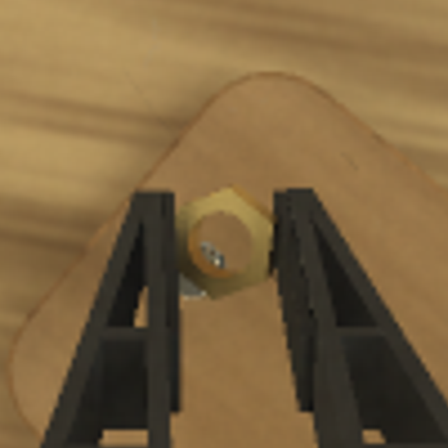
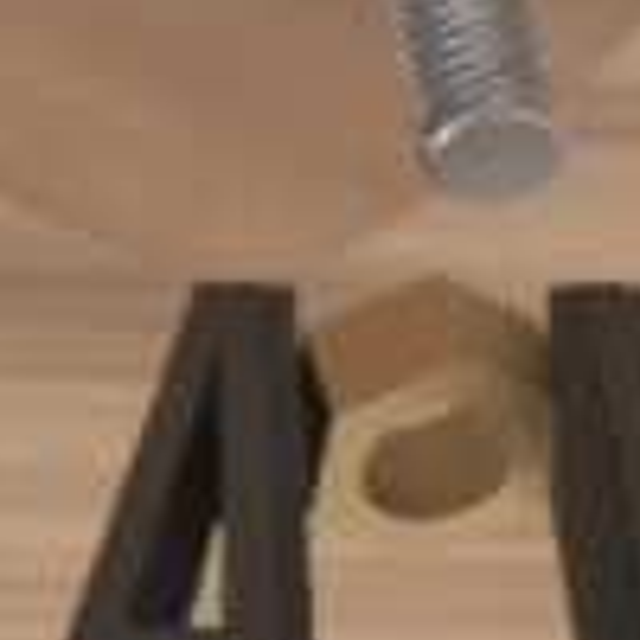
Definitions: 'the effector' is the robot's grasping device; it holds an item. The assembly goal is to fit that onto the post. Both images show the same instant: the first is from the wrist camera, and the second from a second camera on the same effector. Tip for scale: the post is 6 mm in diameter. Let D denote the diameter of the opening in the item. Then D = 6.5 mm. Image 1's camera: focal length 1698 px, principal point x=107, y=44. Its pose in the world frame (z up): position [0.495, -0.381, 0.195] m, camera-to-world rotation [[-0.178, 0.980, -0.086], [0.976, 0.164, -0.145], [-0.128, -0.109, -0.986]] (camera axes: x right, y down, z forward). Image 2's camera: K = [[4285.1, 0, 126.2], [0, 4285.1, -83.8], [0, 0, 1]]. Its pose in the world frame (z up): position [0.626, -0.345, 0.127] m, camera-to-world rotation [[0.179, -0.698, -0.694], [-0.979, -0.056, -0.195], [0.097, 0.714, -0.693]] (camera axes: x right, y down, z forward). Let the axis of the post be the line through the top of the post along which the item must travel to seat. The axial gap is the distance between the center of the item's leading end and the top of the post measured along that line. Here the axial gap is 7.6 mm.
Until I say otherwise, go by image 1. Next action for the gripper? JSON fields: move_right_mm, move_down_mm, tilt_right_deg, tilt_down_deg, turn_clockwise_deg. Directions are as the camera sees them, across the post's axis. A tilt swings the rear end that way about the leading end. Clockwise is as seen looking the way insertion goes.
{"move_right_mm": -4.5, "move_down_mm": 3.4, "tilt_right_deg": 7, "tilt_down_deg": -7, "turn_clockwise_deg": 0}
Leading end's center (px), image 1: x=230, y=238
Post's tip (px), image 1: x=191, y=270
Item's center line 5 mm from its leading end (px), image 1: x=221, y=244
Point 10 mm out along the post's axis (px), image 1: x=183, y=272
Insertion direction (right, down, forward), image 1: [0.13, 0.11, 0.99]
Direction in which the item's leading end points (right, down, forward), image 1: [0.25, -0.01, 0.97]
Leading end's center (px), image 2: x=406, y=370
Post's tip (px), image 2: x=494, y=161
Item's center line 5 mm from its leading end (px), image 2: x=440, y=460
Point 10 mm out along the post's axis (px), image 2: x=535, y=356
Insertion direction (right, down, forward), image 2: [-0.10, -0.71, 0.69]
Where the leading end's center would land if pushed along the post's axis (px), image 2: x=379, y=224
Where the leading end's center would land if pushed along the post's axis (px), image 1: x=234, y=237
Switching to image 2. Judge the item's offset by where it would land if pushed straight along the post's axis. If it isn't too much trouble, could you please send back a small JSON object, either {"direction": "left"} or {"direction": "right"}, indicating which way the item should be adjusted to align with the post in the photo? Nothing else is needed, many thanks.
{"direction": "right"}
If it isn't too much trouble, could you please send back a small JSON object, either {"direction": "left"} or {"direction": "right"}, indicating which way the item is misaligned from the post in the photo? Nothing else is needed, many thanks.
{"direction": "left"}
